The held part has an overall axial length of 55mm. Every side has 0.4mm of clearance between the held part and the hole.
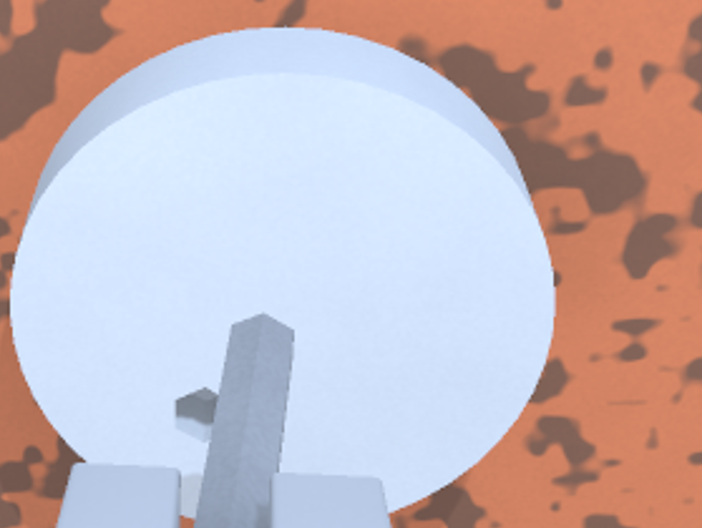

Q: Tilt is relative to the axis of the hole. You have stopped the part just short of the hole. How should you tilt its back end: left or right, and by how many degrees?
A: Right, 5°
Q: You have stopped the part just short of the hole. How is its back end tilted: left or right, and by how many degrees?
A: Left, 5°
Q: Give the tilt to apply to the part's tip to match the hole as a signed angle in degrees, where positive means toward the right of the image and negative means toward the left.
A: -5°
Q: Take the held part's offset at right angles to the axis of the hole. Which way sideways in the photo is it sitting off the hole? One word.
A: right
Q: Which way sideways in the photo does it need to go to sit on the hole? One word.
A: left
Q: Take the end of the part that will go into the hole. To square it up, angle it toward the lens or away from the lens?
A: Away from the lens
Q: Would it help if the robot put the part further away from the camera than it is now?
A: Yes
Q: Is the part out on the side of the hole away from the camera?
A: No
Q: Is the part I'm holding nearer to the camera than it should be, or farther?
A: It's nearer than it should be.
